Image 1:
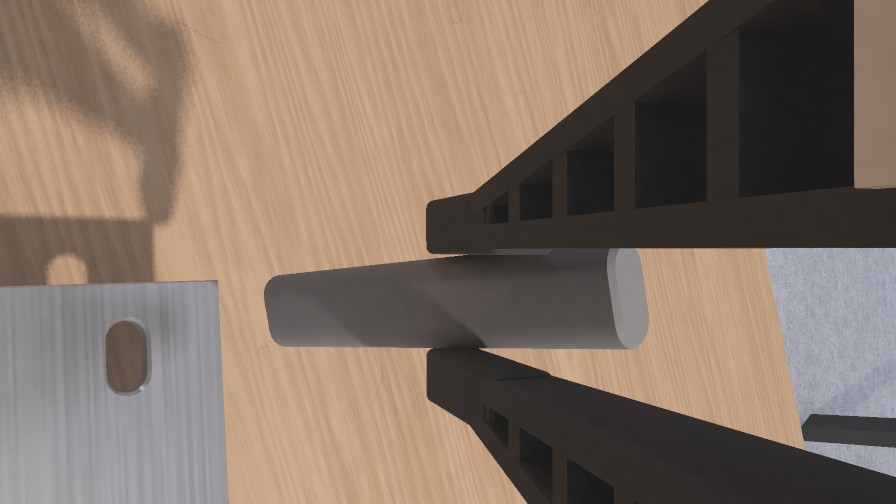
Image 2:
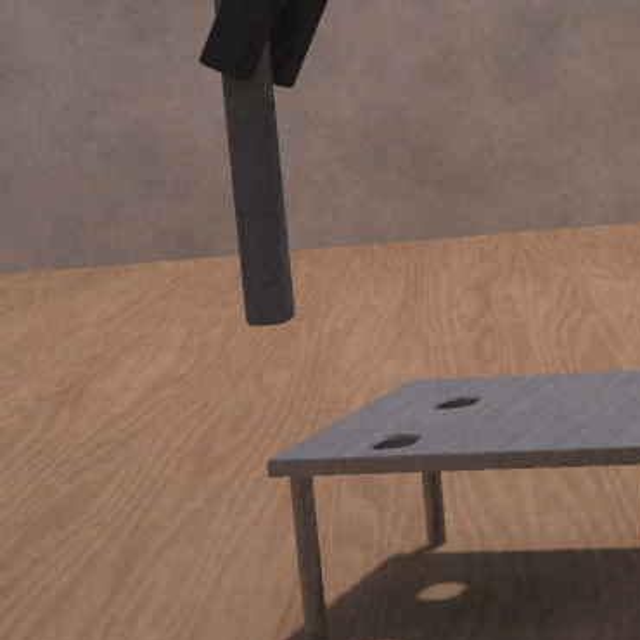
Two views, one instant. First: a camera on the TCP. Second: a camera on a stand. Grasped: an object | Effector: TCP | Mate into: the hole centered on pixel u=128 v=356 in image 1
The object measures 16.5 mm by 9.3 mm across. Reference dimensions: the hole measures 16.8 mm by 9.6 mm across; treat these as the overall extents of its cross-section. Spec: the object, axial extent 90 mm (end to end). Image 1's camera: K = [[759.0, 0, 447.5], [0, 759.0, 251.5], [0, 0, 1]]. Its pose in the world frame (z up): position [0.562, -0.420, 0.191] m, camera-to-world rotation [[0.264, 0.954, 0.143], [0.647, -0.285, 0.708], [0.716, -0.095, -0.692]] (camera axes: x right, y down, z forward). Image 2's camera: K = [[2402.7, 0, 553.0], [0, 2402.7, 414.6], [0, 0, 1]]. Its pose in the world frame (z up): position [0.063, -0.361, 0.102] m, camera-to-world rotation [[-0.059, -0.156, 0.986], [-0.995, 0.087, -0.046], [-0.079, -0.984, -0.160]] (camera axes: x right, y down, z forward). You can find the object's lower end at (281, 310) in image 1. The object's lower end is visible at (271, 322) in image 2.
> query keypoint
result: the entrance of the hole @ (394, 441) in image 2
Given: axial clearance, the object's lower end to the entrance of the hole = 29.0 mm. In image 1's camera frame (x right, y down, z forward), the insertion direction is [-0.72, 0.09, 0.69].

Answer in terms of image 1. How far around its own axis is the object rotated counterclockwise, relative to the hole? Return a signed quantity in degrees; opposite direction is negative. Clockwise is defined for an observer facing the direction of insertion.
8

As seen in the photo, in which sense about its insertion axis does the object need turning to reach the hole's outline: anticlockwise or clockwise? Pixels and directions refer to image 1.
clockwise

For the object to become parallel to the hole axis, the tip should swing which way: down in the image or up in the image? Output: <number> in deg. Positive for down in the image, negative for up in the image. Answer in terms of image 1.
1

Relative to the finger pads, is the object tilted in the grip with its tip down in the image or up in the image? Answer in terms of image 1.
Down

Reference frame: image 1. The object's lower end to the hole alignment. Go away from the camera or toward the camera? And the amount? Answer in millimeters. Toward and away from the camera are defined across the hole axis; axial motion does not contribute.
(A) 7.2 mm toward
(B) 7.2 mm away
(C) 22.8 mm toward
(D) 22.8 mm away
C

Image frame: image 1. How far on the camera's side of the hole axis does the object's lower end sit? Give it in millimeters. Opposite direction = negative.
-22.8

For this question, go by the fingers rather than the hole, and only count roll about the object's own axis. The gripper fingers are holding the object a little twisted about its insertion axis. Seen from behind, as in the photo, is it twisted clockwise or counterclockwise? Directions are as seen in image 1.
Counterclockwise

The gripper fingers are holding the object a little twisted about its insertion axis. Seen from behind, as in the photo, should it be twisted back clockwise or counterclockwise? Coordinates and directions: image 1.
Clockwise

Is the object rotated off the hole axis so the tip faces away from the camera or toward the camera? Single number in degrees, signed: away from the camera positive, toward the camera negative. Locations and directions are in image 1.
0

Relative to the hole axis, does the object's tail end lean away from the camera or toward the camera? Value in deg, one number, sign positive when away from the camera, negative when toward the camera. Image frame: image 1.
0
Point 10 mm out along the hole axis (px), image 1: (147, 356)
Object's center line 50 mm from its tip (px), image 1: (437, 303)
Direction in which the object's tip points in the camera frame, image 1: [-0.72, 0.08, 0.69]
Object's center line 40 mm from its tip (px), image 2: (253, 139)
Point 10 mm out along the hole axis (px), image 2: (390, 397)
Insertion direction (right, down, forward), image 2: [0.08, 0.98, 0.16]
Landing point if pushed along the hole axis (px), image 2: (284, 452)
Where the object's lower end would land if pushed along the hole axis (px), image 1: (217, 315)

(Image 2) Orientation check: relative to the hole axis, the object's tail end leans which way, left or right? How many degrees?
0 deg
